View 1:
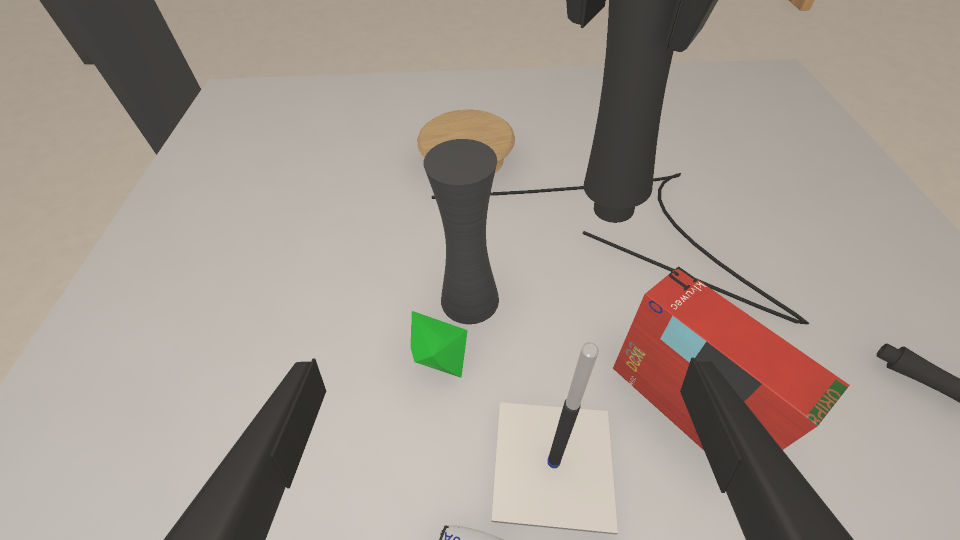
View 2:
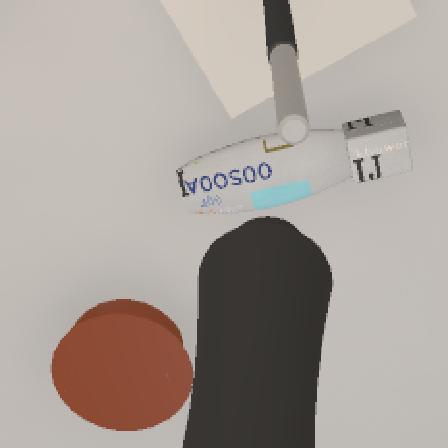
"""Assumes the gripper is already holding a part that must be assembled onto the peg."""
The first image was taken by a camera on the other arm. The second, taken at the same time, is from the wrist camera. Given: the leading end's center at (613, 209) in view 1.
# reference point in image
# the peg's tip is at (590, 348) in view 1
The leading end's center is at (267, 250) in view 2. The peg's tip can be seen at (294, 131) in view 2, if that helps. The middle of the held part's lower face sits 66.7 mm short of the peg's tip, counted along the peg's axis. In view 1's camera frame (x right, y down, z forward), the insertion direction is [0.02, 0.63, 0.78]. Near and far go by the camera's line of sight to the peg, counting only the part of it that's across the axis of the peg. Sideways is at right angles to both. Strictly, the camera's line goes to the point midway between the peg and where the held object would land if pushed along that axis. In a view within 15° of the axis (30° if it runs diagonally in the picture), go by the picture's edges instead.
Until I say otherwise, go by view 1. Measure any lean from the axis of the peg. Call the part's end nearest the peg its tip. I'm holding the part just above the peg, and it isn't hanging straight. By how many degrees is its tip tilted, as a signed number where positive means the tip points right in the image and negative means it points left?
5°
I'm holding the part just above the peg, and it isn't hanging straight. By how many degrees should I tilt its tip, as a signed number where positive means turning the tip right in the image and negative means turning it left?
-5°
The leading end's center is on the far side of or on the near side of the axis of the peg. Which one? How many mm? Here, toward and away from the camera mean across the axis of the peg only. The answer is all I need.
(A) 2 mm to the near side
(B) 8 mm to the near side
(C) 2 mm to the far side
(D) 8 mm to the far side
D
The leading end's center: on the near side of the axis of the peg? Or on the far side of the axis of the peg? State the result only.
far side
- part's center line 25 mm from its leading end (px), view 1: (625, 138)
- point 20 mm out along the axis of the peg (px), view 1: (599, 321)
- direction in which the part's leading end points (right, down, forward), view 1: [0.10, 0.64, 0.76]
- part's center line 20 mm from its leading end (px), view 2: (260, 325)
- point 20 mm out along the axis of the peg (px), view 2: (299, 168)
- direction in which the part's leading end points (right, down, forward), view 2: [0.12, -0.53, 0.84]
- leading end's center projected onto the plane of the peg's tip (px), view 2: (258, 101)
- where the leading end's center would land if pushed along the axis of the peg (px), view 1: (581, 328)
